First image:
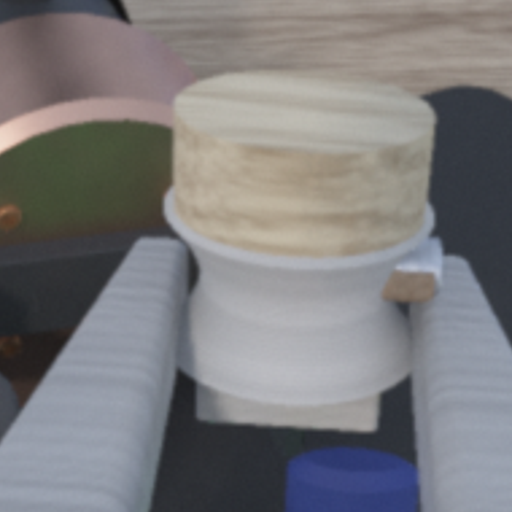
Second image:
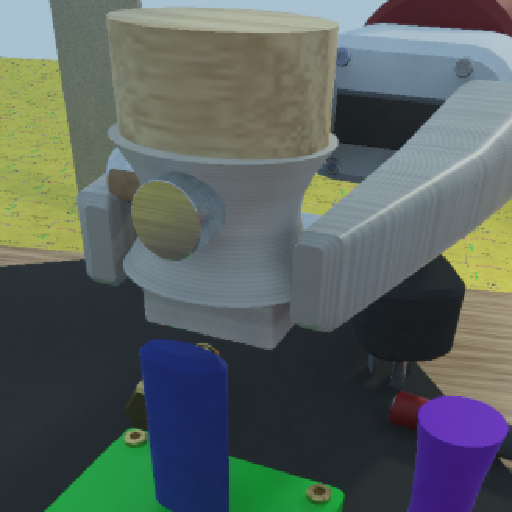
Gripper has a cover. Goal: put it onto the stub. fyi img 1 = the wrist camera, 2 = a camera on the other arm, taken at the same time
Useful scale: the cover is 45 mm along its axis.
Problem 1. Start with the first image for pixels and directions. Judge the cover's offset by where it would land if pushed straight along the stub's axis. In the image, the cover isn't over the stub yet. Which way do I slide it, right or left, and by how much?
Right, 10.1 mm
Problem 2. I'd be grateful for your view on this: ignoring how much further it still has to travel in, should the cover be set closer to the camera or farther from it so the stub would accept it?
closer
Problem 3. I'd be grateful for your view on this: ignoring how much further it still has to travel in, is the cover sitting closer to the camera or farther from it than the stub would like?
farther
